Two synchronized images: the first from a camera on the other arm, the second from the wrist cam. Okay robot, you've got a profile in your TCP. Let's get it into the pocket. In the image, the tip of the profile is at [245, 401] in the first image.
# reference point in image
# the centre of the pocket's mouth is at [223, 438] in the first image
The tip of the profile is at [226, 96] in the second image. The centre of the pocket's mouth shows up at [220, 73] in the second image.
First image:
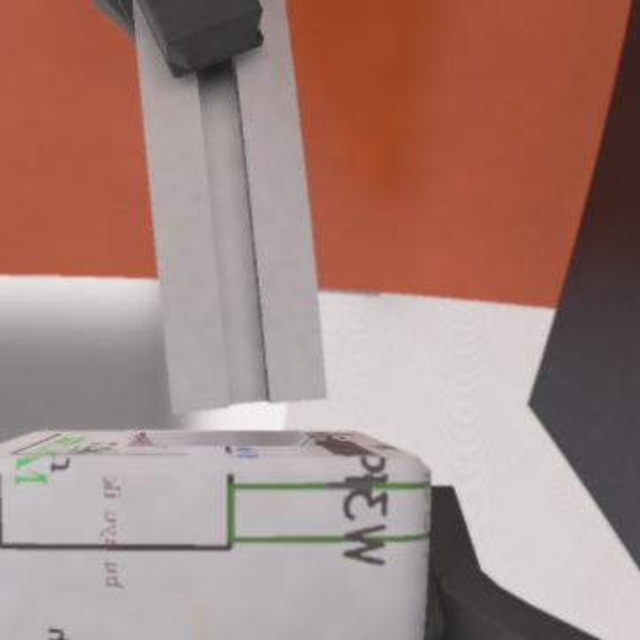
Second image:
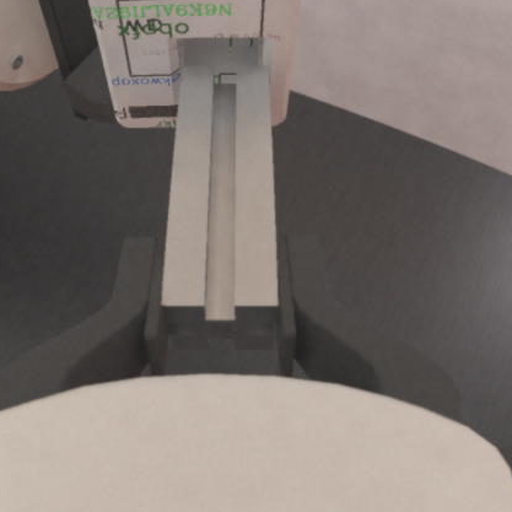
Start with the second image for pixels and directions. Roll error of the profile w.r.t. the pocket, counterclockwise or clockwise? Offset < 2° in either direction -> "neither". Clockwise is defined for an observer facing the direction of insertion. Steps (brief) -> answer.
Across its leading end, its midline runs from [185, 96] to [266, 96]
Matched to the pocket, that would run from [185, 96] to [266, 97]
So it's rolled about 1° counterclockwise
Answer: neither

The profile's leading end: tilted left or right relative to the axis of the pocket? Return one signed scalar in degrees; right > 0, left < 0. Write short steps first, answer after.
Leading end at [226, 96]
50 mm back along its center line: [222, 275]
If it were straight, that would be at [228, 285]
The difference has a component of 6.1 px left
At about 5.04 px/mm, that's 6.1 / 5.04 = 1.2 mm
Its back end leans asin(1.2 / 50) = 1° that way, so its leading end points right
Answer: 1

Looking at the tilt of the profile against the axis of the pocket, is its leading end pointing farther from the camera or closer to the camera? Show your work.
If it were straight, the profile would be seen about 49° from end-on
It's seen about 43° from end-on
Its back end leans 49 - 43 = 6° closer to the camera, so its leading end points farther from the camera
Answer: farther

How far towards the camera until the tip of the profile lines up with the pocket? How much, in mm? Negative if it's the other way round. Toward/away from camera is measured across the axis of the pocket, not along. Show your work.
The second image: leading end at [226, 96], pocket at [220, 73]
The first image: leading end at [245, 401], pocket at [223, 438]
Let g be the gap along the axis, d the offset away from the second image's camera, and s the offset to the right in the second image
s ≈ 1.2 mm
In the second image it looks 5.7 mm out along the axis: 0.73 g + 0.69 d = 5.7
In the first image it looks 3.0 mm across the axis (right is positive): 1.0 d - 0.01 s = 3.0
Solving: g = 5.0 mm, d = 3.0 mm
Answer: 3.0

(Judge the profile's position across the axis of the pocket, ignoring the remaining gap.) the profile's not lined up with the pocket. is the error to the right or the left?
to the right

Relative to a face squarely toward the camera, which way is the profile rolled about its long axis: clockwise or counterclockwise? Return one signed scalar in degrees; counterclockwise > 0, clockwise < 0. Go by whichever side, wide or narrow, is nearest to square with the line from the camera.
2

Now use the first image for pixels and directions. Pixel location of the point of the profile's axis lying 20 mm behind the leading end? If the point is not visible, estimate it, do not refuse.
[231, 258]

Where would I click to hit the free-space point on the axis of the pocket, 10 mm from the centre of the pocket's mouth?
[223, 365]

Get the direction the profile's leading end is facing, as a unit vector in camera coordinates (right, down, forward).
[0.10, 0.98, 0.15]

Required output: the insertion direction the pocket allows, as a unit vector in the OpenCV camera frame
[0.00, 0.99, 0.12]

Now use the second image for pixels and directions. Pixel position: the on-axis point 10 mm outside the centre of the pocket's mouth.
[220, 103]

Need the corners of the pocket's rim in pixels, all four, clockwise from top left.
[176, 44], [264, 43], [260, 100], [181, 100]

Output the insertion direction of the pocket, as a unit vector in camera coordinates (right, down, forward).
[-0.01, -0.90, 0.44]

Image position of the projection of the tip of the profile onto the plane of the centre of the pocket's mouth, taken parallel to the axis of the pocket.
[225, 81]

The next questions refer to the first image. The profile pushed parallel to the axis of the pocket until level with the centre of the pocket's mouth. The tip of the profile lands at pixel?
[245, 437]

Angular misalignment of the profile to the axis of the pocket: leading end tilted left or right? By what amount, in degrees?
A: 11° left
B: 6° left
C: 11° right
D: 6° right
D

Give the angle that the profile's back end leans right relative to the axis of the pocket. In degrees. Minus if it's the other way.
-6
